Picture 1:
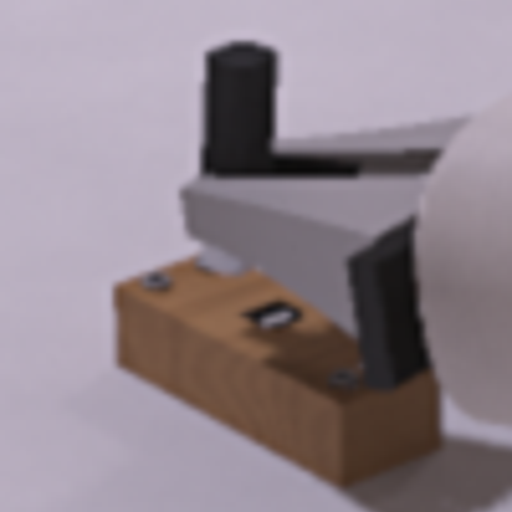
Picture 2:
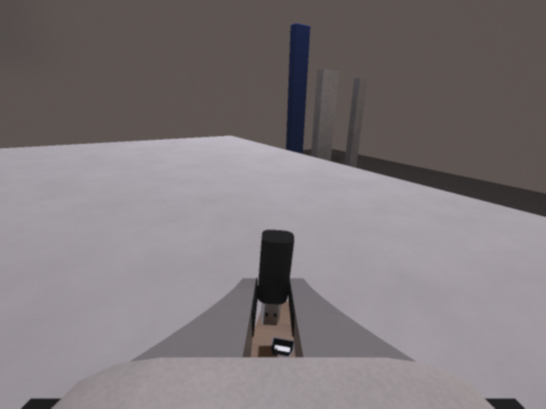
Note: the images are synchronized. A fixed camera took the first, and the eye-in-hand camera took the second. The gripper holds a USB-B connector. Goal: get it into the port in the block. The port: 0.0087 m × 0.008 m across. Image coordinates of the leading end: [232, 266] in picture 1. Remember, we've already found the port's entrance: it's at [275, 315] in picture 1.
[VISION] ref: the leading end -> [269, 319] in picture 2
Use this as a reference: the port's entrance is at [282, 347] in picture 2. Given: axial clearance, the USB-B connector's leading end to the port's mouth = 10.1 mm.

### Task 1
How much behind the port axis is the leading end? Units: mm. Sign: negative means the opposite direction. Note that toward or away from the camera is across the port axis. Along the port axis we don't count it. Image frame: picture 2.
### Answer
5

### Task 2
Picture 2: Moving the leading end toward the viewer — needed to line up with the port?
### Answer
Yes

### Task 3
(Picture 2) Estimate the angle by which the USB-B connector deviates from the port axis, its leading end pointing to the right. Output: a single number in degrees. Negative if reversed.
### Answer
-3

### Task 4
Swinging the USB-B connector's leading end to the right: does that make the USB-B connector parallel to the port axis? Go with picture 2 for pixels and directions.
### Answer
Yes

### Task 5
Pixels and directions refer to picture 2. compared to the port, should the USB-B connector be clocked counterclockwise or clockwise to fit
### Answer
clockwise

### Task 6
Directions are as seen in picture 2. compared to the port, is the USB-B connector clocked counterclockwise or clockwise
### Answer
counterclockwise
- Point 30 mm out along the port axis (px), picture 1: [275, 159]
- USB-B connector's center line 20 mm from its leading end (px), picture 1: [237, 160]
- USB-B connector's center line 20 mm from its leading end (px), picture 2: [273, 279]
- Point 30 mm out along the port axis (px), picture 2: [285, 288]
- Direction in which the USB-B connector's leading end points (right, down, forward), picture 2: [-0.08, 0.93, 0.36]
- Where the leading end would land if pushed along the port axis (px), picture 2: [269, 337]
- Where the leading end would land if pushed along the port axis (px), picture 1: [232, 317]
